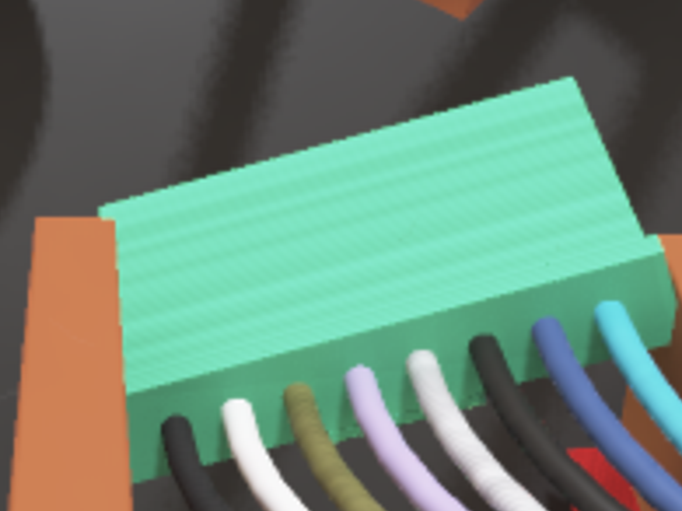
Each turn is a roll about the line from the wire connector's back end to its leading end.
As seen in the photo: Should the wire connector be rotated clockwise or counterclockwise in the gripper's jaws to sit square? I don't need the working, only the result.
clockwise
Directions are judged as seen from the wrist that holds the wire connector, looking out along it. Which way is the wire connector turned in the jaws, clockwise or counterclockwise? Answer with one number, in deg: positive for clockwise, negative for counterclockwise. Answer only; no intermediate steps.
-20
